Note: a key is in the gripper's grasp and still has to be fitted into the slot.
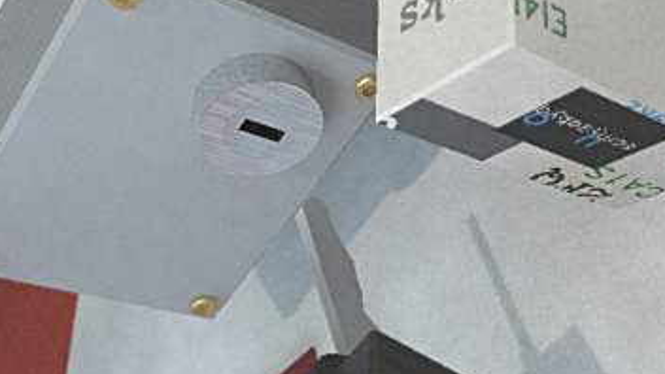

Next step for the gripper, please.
Shift the key 4.9 mm left and 1.7 mm away from the camera. Then push it straight in.
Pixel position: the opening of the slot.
[262, 130]
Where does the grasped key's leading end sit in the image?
[314, 202]
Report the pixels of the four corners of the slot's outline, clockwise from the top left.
[245, 118], [286, 131], [278, 142], [237, 129]
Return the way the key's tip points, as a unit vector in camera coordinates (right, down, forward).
[-0.31, -0.70, 0.65]
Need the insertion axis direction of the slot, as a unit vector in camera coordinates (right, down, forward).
[-0.29, -0.69, 0.66]
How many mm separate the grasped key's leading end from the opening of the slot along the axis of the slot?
21.6 mm
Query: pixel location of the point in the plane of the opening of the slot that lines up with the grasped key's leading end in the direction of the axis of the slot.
[287, 115]
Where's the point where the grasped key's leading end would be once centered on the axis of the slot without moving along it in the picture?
[286, 218]
